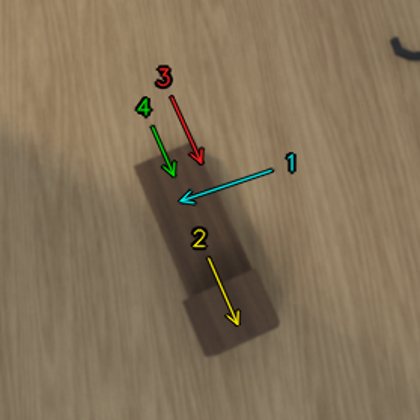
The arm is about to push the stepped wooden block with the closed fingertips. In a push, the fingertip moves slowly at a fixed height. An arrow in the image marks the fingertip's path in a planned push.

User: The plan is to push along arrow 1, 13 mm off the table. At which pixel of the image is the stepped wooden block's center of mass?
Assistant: (214, 269)

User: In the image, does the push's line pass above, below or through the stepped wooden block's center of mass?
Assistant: Above it

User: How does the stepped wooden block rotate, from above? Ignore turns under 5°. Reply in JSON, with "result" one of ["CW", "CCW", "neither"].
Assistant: {"result": "CCW"}
